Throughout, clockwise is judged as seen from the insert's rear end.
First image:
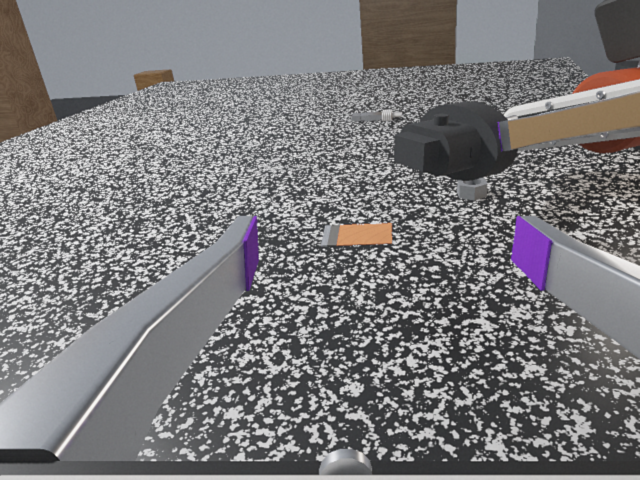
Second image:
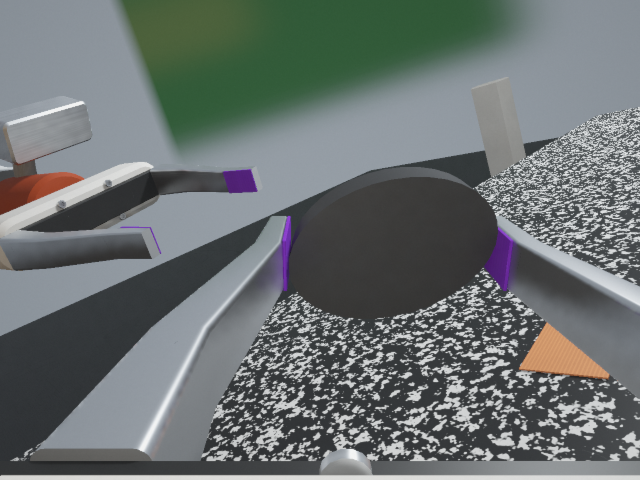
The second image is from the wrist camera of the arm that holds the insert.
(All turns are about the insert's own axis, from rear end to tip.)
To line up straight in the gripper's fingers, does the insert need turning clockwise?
yes
